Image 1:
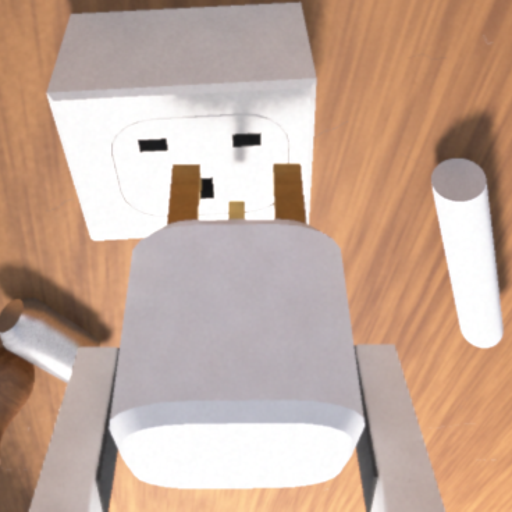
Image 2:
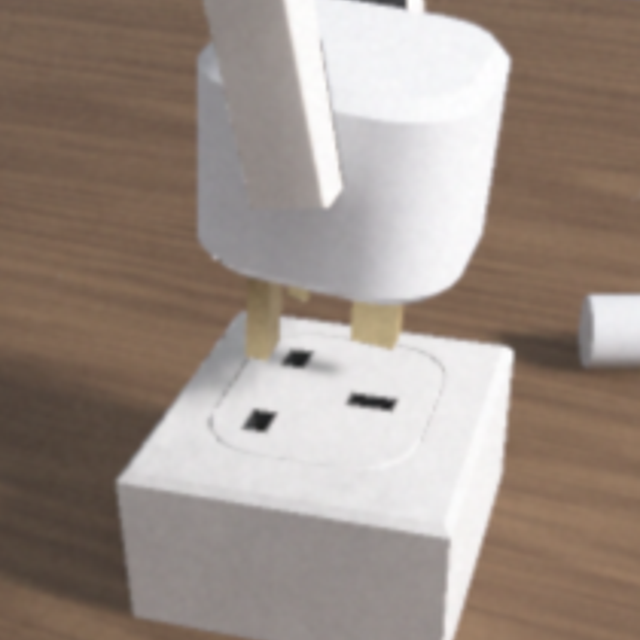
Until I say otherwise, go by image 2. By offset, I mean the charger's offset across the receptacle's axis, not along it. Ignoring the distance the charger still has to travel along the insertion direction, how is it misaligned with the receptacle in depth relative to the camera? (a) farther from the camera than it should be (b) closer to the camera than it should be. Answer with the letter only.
a
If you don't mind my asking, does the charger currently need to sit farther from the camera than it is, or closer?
closer
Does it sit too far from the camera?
Yes.
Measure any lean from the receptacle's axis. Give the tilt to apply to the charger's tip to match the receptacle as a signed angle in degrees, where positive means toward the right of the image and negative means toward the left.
+4°
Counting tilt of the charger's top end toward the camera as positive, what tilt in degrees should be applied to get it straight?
-3°
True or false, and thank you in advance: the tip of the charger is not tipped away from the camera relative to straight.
False
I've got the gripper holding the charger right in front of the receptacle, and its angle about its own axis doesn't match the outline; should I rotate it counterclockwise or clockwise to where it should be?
Rotate it 2° counterclockwise.
